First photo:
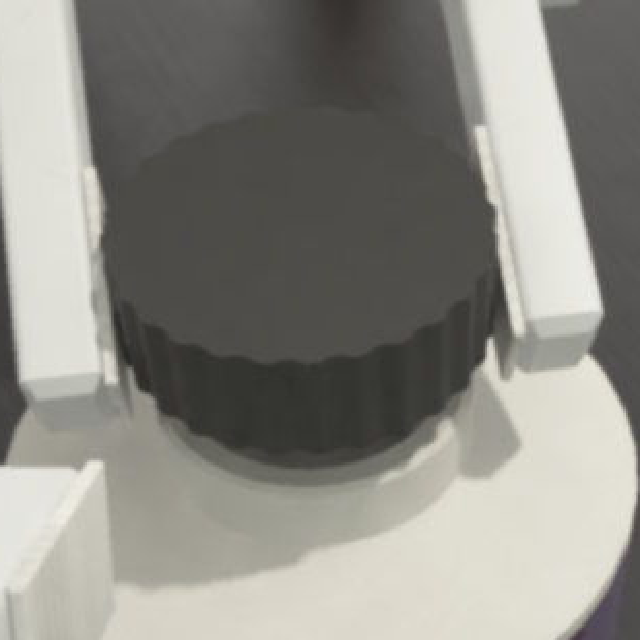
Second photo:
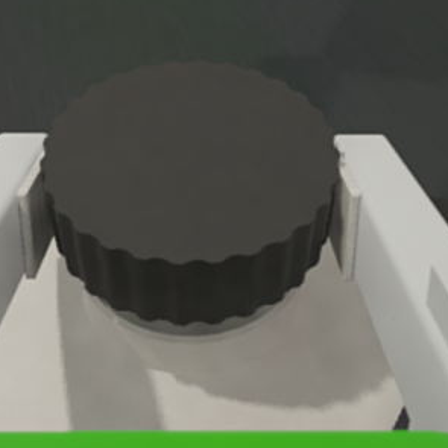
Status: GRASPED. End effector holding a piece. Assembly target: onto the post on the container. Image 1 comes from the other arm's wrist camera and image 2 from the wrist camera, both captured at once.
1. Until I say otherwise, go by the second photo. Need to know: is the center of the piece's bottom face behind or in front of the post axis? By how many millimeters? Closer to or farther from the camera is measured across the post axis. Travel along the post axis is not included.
0.6 mm in front
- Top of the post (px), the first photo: (313, 370)
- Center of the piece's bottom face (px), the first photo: (308, 317)
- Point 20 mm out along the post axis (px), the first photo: (303, 255)
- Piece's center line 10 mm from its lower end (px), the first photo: (302, 258)
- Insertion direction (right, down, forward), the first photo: [0.00, 0.62, 0.79]
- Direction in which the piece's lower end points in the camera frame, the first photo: [0.00, 0.62, 0.79]
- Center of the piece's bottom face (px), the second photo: (191, 210)
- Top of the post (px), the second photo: (192, 241)
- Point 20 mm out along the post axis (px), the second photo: (191, 164)
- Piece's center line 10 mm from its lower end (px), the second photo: (191, 170)
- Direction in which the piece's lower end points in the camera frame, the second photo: [-0.01, 0.71, 0.70]
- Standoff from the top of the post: 9.1 mm
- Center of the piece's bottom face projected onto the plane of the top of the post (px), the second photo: (192, 243)
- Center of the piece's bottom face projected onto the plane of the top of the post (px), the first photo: (312, 367)
